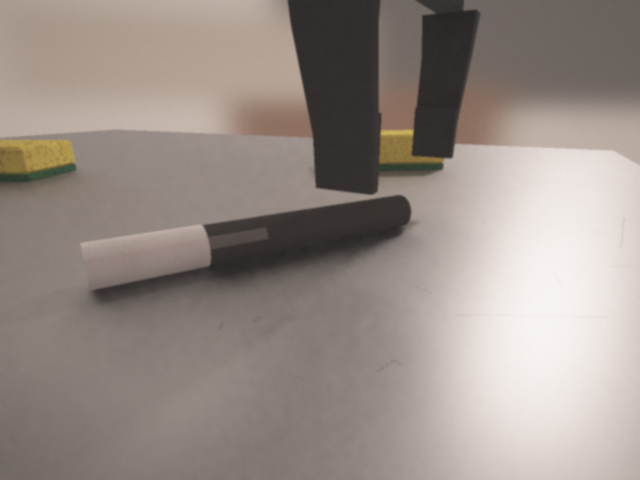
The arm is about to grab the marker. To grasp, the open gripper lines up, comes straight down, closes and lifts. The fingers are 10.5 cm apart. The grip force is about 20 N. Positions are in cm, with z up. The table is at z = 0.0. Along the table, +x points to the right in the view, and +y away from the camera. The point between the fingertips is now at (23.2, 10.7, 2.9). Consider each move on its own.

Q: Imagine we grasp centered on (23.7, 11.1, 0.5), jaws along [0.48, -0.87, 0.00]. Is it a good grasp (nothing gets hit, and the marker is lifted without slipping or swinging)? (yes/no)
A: yes

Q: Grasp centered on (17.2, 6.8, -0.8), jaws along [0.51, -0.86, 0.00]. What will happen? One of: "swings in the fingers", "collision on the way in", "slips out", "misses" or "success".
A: collision on the way in

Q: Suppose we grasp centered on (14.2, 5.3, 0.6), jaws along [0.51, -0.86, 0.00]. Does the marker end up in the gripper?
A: Yes
